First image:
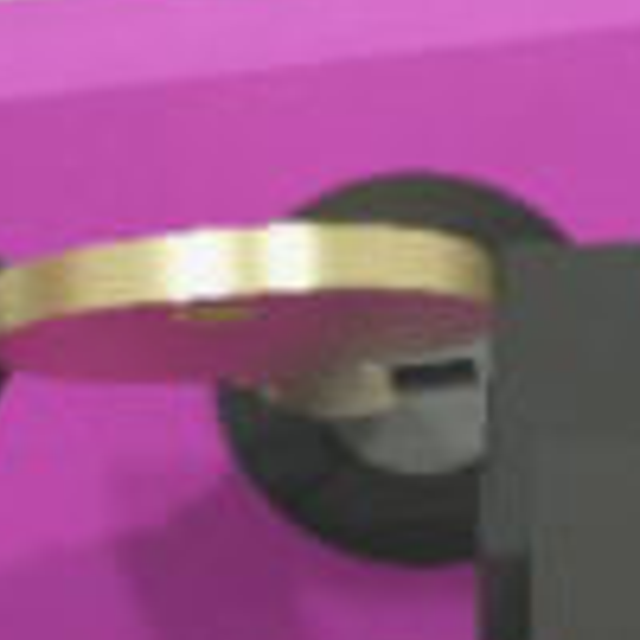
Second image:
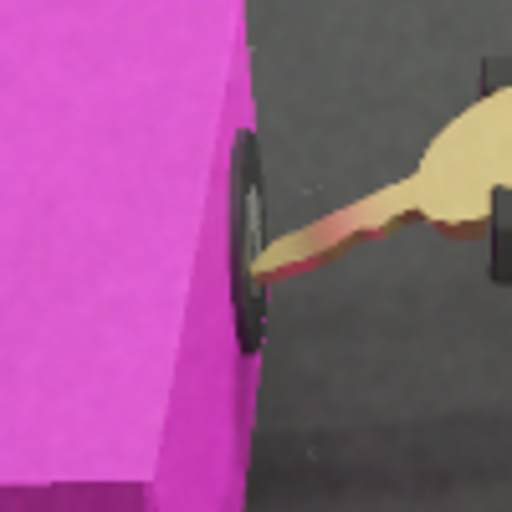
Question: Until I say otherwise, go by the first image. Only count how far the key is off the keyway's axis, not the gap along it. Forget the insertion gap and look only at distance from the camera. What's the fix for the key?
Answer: Move it toward the camera.
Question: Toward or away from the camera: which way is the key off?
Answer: Away from the camera
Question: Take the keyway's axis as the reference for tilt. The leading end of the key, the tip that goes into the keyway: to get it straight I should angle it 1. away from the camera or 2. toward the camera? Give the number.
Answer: 2
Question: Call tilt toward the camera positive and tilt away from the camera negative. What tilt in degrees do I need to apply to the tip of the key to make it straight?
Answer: +26°
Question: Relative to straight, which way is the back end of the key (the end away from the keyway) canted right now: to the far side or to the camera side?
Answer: Camera side
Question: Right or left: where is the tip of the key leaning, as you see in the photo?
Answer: right
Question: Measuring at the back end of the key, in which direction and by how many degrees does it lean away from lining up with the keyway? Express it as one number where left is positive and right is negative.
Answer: +9°
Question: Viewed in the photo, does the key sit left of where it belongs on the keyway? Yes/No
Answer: Yes
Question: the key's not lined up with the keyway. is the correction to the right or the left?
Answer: to the right
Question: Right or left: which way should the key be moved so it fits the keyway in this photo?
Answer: right
